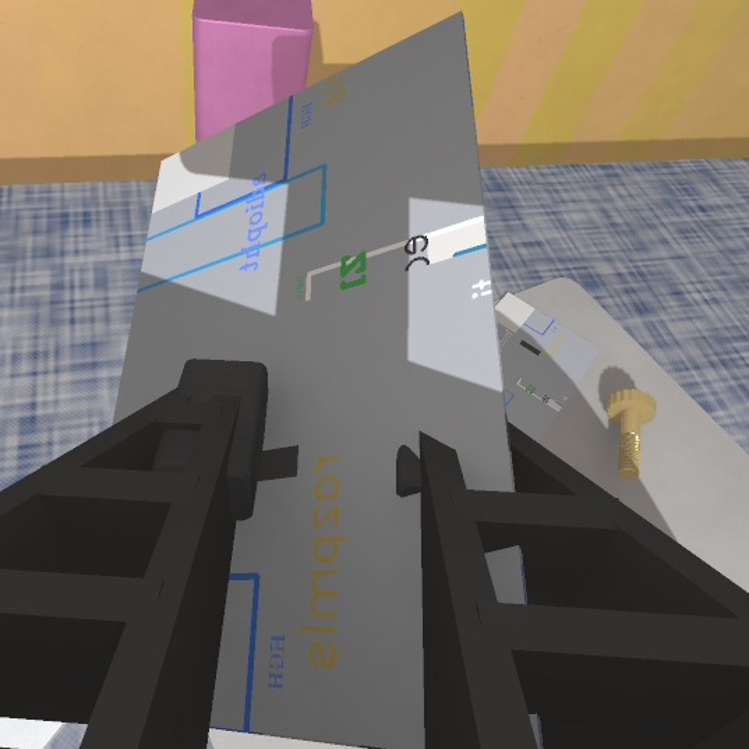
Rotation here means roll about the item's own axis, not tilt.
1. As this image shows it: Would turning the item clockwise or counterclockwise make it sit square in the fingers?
clockwise
